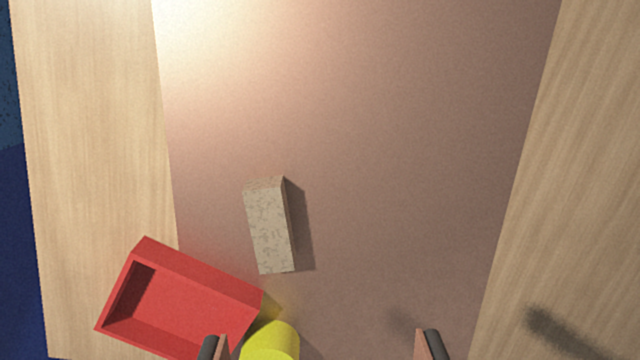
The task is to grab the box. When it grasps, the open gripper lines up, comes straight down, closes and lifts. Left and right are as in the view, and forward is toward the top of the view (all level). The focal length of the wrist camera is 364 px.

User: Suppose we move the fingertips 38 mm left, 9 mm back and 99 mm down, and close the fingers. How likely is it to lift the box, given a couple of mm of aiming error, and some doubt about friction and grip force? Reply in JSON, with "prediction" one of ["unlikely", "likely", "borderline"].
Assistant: {"prediction": "borderline"}

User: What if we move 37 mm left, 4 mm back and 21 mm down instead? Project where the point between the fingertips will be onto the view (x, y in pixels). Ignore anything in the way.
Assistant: (237, 315)

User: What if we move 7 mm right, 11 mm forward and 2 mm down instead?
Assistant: (340, 319)
